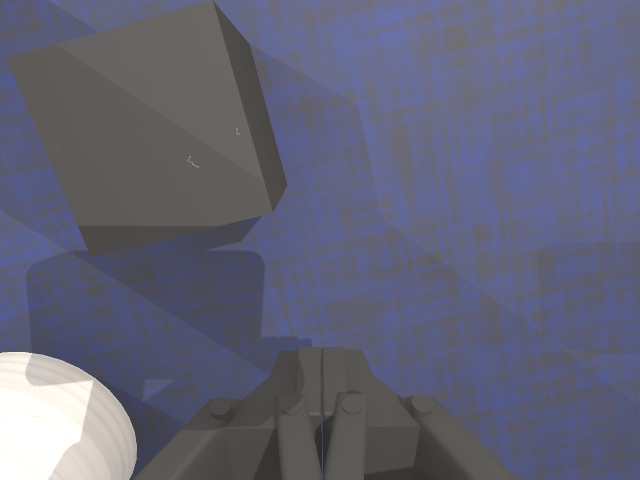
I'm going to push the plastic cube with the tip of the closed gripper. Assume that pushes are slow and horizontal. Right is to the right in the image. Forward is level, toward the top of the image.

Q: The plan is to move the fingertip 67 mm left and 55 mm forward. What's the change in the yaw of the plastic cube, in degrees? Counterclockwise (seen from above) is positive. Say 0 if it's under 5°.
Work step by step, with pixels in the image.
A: The push goes from (321, 378) to (36, 176).
In the image, it goes mostly left.
The center of mass is at (180, 136). Projected to the push's height, it's at (156, 138).
The push's line passes below the center of mass.
Pushing left, below the center of mass, turns it clockwise.
Answer: -44
